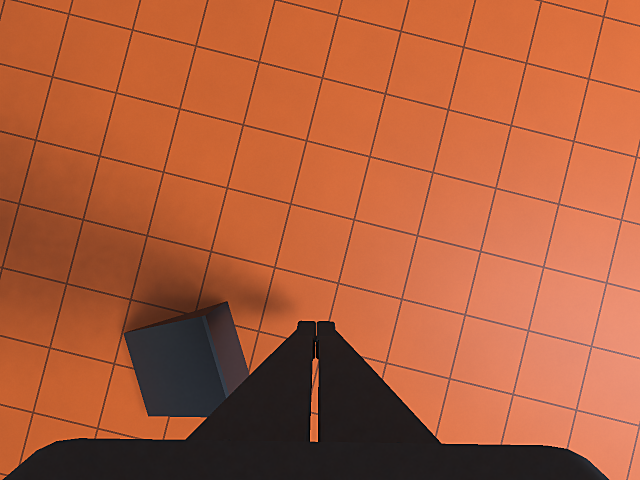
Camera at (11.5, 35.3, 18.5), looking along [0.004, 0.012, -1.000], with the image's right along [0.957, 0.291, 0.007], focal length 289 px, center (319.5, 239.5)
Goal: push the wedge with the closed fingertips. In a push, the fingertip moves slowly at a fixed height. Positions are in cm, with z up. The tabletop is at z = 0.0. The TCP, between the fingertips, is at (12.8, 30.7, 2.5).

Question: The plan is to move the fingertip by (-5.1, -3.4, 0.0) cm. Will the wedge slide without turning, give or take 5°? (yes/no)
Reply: yes

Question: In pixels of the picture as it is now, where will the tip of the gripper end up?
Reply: (210, 362)

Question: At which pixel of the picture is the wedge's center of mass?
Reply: (195, 360)
